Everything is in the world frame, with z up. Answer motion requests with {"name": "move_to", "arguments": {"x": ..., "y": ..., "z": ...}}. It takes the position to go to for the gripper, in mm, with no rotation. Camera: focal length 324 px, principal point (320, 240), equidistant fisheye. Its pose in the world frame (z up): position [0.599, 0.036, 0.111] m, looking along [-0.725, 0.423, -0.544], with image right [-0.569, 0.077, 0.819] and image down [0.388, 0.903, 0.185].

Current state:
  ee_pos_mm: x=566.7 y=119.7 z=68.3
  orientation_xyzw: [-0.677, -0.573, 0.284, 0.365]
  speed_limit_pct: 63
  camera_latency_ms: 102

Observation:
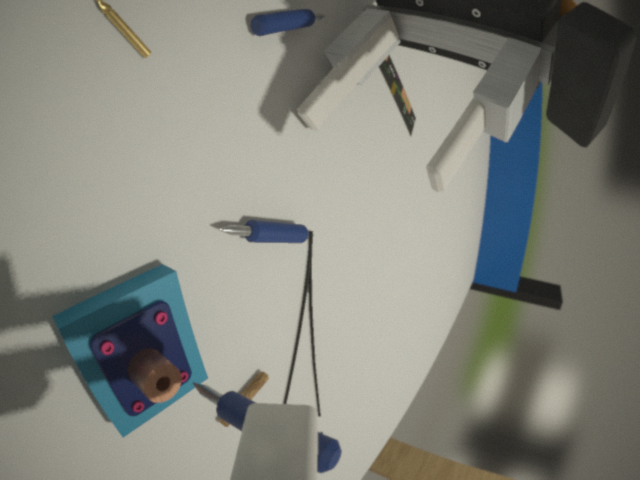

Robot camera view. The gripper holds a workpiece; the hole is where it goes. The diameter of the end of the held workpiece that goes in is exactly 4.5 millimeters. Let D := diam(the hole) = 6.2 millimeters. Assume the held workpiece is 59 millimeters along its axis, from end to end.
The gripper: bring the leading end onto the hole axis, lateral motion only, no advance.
{"name": "move_to", "arguments": {"x": 576.3, "y": 113.5, "z": 68.3}}
